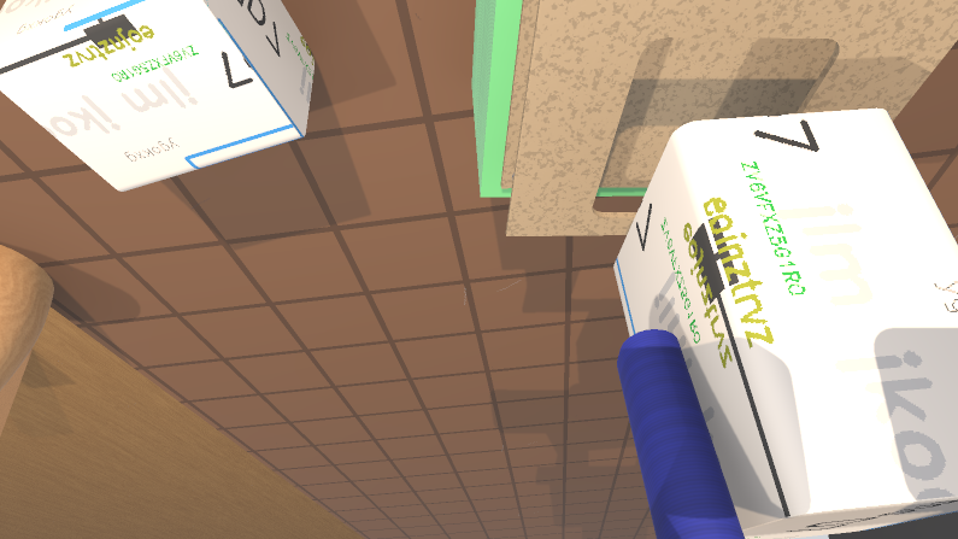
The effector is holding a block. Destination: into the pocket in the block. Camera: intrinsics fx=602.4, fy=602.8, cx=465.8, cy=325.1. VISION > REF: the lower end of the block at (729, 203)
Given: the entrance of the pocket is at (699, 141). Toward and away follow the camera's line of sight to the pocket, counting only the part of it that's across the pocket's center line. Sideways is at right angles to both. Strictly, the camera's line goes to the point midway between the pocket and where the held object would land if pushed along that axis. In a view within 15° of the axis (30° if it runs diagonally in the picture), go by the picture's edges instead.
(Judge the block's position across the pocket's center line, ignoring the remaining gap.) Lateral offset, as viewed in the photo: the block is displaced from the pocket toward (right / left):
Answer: Right

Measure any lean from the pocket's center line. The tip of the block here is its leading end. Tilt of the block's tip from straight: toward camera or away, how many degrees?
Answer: Toward, 6°

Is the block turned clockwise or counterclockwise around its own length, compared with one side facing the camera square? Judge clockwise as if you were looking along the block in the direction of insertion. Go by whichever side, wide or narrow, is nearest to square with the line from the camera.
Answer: clockwise

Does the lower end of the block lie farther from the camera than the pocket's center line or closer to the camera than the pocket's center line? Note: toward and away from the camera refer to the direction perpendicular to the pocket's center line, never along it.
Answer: closer

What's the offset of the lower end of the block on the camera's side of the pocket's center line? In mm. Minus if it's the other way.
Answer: +2.2

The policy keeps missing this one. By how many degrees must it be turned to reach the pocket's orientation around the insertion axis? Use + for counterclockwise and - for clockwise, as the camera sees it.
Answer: -2°

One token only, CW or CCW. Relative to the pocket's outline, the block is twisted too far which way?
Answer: CCW

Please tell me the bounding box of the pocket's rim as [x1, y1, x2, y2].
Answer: [588, 37, 849, 217]

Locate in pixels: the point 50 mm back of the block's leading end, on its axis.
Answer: (802, 414)

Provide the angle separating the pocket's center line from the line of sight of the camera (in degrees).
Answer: 47°

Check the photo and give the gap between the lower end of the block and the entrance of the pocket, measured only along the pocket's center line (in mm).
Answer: 23.1 mm

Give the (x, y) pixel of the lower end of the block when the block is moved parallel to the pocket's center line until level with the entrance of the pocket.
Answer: (703, 133)
